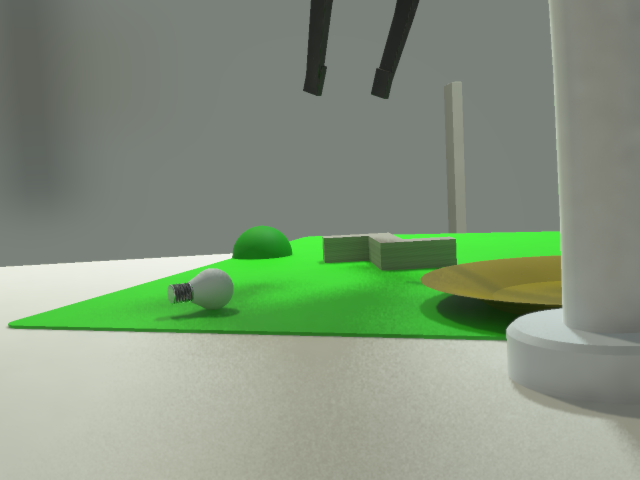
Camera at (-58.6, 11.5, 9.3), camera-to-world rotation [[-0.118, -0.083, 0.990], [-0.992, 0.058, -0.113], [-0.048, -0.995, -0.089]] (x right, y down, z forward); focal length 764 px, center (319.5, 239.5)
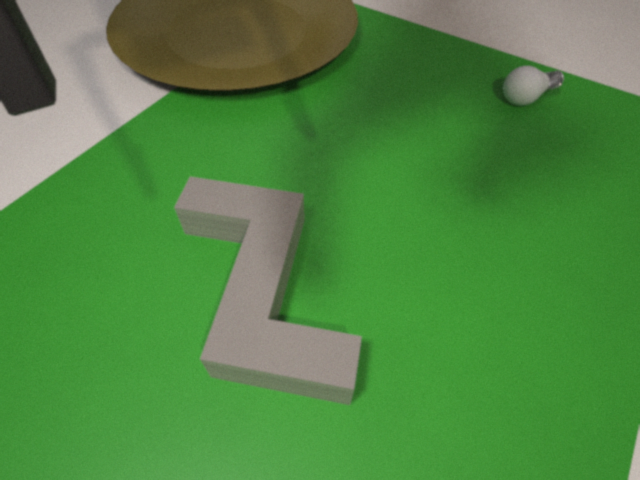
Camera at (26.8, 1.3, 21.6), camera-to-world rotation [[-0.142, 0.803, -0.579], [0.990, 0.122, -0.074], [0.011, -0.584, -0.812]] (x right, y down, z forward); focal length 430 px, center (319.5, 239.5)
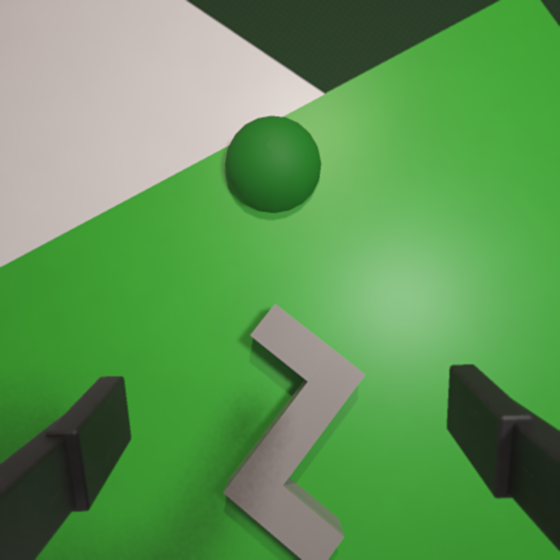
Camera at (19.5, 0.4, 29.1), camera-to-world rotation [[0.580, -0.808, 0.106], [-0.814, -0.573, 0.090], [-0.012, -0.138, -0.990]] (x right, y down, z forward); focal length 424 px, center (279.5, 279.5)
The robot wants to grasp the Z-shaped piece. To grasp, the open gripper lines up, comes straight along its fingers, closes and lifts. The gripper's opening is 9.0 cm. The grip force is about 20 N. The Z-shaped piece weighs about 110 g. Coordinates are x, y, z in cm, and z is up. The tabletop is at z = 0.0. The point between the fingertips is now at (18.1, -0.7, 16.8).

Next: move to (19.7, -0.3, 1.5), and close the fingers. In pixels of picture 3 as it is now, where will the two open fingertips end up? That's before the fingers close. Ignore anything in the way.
(227, 344) and (366, 339)

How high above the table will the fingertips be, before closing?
1.5 cm

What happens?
It's held firmly, and lifts cleanly.

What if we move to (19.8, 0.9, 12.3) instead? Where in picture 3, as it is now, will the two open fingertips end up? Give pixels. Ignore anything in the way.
(167, 328) and (395, 320)

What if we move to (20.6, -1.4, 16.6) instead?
(204, 347) and (512, 337)
